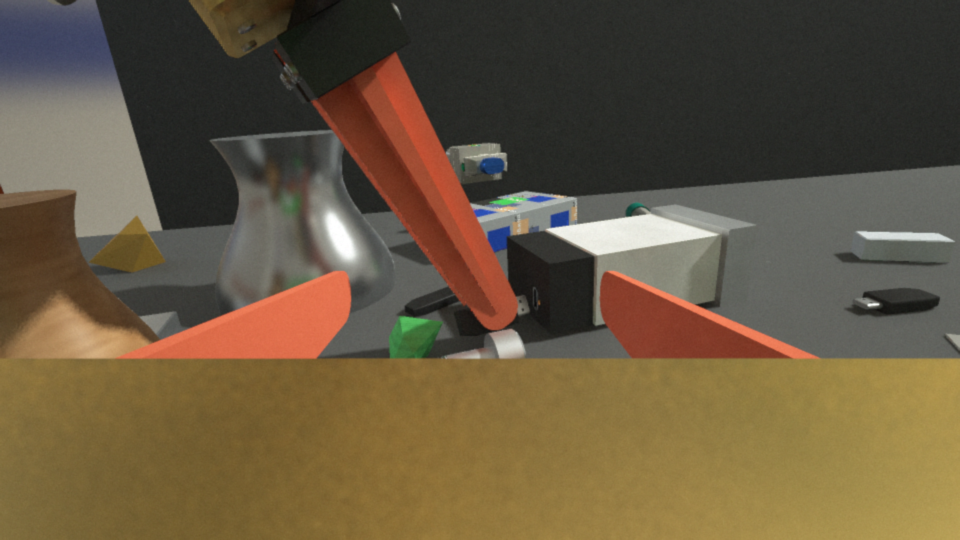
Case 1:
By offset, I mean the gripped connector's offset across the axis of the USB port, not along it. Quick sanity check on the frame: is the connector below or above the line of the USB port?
Below

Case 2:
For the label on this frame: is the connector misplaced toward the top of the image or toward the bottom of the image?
Bottom

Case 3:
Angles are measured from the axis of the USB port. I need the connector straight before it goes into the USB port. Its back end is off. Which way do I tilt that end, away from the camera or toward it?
Away from the camera.

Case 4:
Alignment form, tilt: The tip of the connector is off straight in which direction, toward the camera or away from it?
The tip is off straight by 8.8° away from the camera.

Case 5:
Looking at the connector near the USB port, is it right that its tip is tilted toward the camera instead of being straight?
No

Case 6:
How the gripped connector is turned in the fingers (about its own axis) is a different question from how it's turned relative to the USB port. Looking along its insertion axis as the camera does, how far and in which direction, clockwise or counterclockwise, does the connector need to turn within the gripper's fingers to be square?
It needs to turn 26.1° clockwise in the fingers.

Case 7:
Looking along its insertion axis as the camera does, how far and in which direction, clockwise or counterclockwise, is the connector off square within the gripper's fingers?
It's 26.1° counterclockwise off square in the fingers.

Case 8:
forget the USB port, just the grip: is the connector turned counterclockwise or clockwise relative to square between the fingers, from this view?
counterclockwise

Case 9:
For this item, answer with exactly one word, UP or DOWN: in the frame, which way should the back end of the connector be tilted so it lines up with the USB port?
UP

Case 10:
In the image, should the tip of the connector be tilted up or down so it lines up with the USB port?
down

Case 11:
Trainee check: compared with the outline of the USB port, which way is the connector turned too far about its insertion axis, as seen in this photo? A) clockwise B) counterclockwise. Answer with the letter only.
B

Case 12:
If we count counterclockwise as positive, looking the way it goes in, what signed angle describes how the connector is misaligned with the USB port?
26.5°

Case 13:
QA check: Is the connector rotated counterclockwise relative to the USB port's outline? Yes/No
Yes

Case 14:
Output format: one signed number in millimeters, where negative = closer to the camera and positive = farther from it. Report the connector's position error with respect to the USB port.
-4

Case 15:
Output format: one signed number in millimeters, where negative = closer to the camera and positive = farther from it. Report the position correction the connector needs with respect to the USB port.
4

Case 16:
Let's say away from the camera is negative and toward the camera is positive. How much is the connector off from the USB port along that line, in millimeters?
+4 mm
